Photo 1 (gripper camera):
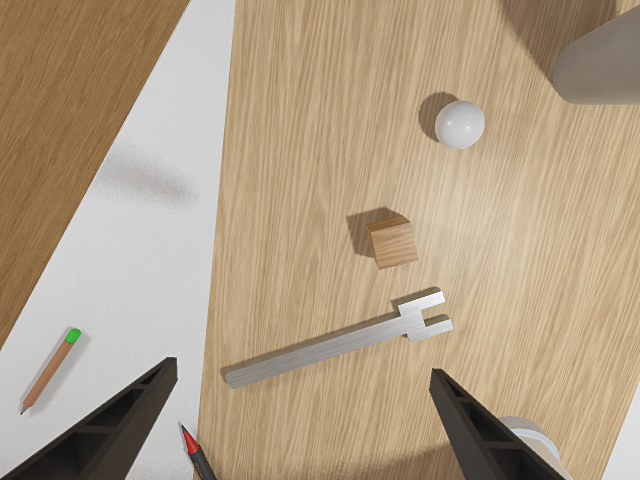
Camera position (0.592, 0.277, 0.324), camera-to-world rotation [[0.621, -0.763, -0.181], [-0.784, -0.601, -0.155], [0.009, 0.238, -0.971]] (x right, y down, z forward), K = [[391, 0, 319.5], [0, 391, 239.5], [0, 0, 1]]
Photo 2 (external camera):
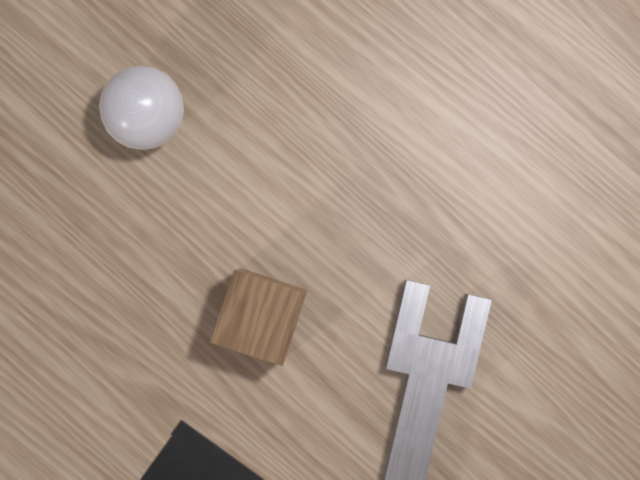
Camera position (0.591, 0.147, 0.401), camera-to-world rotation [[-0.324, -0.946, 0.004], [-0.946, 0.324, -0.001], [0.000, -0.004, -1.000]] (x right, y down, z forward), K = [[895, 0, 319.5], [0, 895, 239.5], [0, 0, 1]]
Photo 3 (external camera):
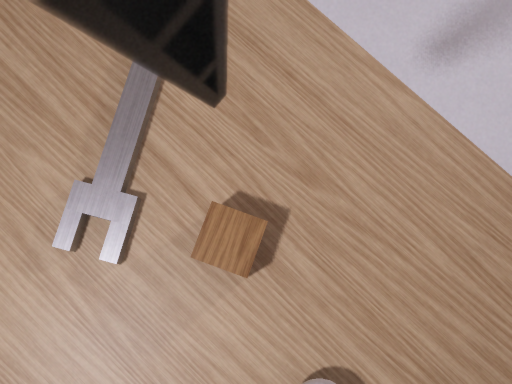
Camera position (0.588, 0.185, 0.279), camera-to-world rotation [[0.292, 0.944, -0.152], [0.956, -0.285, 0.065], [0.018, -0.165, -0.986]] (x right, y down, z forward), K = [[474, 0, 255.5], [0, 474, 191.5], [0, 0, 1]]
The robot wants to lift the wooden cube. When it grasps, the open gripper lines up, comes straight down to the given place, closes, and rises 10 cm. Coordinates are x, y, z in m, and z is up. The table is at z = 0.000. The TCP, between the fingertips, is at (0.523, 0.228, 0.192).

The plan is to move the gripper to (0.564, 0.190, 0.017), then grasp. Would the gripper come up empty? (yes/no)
no

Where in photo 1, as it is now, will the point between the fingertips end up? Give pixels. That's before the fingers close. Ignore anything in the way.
(379, 240)

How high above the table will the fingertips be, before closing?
0.017 m

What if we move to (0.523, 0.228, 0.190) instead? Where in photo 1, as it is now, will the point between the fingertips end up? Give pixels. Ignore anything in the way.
(304, 370)

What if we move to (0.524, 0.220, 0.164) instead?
(321, 347)

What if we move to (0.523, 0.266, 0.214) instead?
(204, 346)

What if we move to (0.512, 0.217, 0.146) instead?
(310, 350)

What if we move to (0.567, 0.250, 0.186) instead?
(330, 247)

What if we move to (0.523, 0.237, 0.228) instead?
(274, 428)

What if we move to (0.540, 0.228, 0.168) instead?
(330, 313)
